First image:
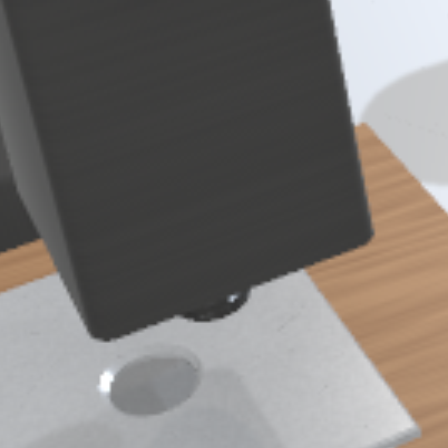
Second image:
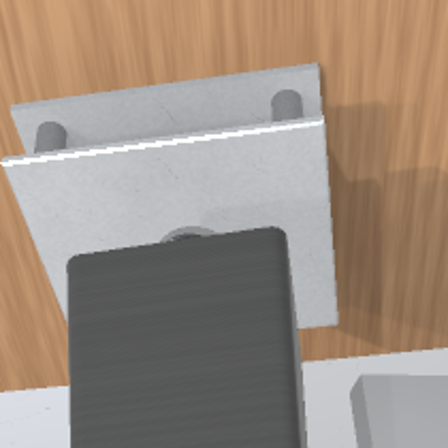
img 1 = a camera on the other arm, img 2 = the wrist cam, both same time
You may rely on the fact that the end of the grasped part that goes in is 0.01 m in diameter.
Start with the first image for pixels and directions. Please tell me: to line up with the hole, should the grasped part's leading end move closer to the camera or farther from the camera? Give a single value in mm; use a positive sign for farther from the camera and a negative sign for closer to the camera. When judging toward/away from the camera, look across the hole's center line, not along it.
-0.7
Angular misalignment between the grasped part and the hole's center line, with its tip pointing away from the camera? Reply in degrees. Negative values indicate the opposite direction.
2
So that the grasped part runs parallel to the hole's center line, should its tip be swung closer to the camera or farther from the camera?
closer
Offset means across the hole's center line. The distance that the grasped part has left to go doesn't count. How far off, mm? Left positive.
-9.2 mm
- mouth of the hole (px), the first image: (151, 379)
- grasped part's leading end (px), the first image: (209, 294)
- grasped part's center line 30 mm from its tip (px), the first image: (159, 78)
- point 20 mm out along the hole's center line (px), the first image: (110, 250)
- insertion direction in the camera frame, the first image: [0.10, 0.74, 0.66]
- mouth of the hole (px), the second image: (193, 252)
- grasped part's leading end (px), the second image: (188, 254)
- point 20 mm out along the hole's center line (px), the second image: (192, 342)
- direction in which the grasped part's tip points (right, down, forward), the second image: [-0.04, -0.81, 0.59]
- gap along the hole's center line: 9.7 mm
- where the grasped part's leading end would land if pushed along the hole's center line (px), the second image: (188, 212)
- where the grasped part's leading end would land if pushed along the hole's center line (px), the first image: (225, 354)
